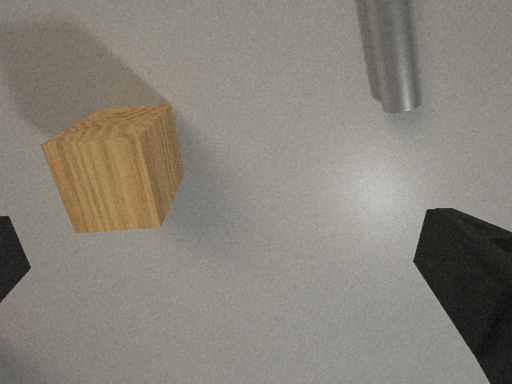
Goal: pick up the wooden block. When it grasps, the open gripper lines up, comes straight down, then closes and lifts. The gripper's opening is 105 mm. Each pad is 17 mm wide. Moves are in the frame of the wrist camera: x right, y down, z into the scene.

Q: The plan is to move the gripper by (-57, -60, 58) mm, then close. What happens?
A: The fingers miss it, and close on air.
